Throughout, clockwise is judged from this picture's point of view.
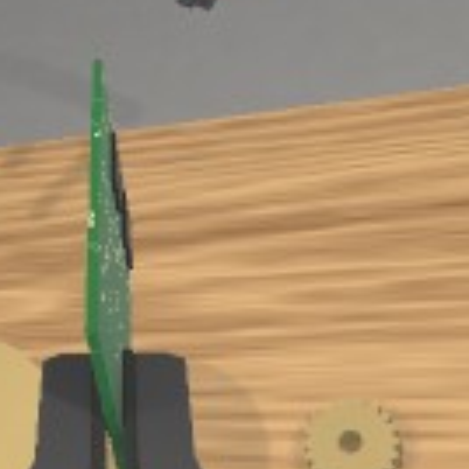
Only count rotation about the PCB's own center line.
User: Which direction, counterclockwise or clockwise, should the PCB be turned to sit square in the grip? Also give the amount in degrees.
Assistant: clockwise, 8 deg
